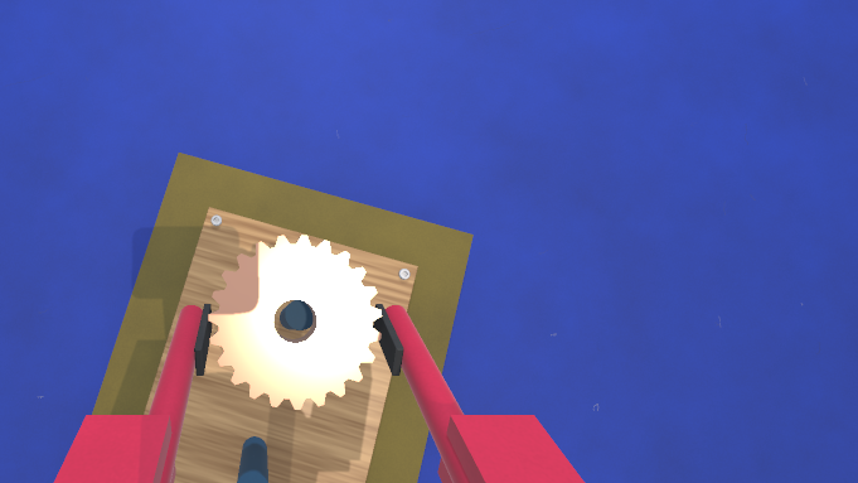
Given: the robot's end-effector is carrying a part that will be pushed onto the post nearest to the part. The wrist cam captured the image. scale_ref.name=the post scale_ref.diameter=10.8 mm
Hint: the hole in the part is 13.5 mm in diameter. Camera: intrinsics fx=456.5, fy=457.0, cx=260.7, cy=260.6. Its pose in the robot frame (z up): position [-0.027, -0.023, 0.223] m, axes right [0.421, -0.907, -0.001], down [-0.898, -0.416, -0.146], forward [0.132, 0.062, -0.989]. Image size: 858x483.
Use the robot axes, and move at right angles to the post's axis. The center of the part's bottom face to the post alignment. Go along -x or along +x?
+x

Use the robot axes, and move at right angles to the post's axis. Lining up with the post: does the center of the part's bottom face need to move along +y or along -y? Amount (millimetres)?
2 mm -y

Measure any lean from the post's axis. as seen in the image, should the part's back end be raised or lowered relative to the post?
it should be raised.

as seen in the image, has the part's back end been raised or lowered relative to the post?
it's been lowered.

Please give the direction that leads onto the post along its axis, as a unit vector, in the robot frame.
[0.00, 0.00, -1.00]

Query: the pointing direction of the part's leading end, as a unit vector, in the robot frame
[0.08, 0.04, -1.00]

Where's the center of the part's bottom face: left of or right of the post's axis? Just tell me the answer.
left

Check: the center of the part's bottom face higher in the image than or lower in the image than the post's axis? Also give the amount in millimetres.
2 mm lower

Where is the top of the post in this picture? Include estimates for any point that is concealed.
(300, 314)

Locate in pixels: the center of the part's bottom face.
(292, 318)

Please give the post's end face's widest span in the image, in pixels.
31

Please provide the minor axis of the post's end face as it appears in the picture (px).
31

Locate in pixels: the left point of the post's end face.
(285, 314)

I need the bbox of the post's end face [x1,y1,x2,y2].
[285, 299, 316, 330]

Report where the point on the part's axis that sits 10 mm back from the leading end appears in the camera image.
(295, 321)

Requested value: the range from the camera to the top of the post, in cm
15.9 cm

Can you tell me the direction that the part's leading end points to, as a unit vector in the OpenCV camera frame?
[0.00, 0.05, 1.00]

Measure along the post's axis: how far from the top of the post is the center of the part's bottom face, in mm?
Hard to tell from nearly end-on: roughly 0 to 16 mm. A look from the side would help.

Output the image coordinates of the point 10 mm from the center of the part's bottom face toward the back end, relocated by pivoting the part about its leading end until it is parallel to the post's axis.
(295, 318)

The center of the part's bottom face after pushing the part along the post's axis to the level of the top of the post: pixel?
(292, 318)
